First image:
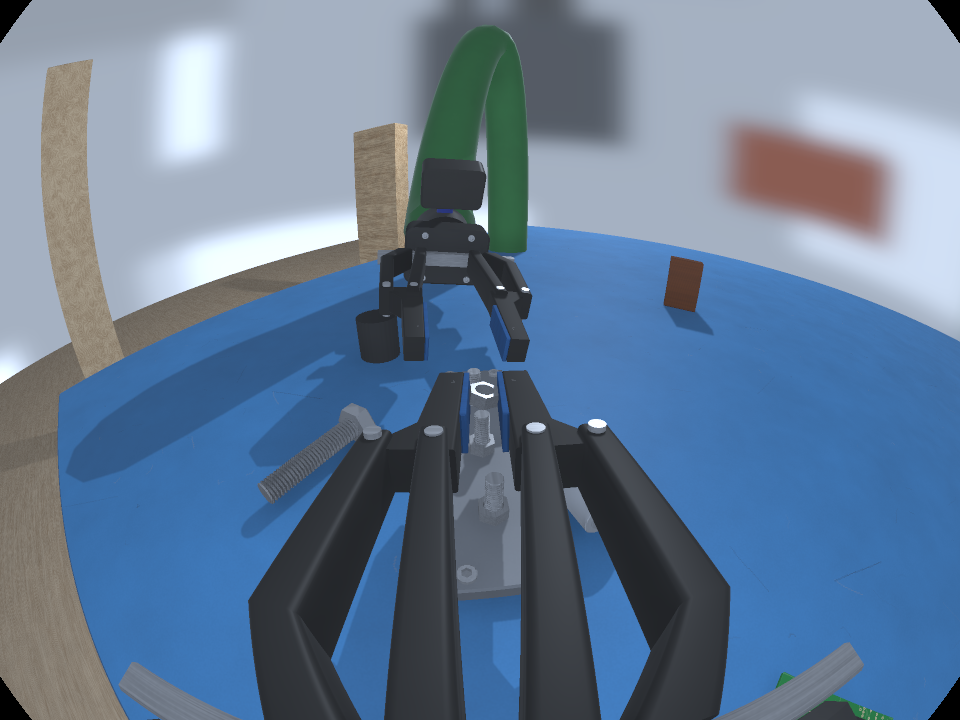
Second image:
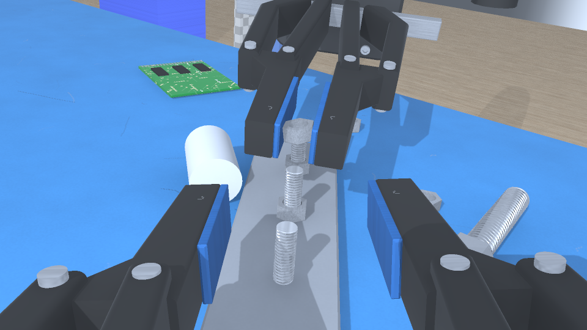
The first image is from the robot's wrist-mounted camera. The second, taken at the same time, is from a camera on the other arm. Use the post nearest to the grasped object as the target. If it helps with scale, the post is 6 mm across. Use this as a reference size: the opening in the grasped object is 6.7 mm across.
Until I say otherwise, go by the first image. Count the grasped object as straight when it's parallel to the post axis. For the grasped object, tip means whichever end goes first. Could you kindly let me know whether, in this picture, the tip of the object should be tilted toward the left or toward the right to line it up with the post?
The tip should be tilted toward the right.
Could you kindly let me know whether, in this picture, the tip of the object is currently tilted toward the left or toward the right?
The tip is tilted toward the left.
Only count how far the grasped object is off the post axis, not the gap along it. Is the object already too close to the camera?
Yes
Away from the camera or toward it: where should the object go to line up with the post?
Away from it
